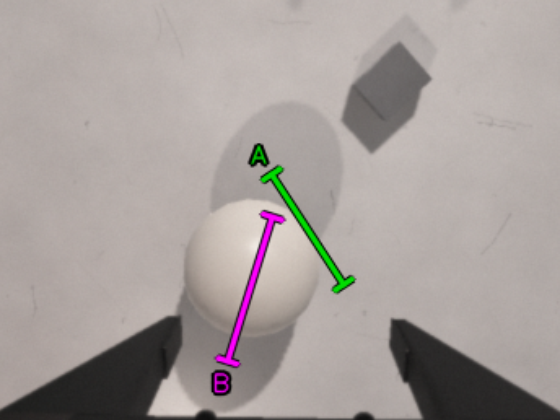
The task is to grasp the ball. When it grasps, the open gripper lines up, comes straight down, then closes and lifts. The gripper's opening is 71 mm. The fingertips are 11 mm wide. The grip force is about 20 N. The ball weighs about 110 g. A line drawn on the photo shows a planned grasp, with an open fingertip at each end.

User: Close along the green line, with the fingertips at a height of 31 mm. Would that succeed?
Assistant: No.
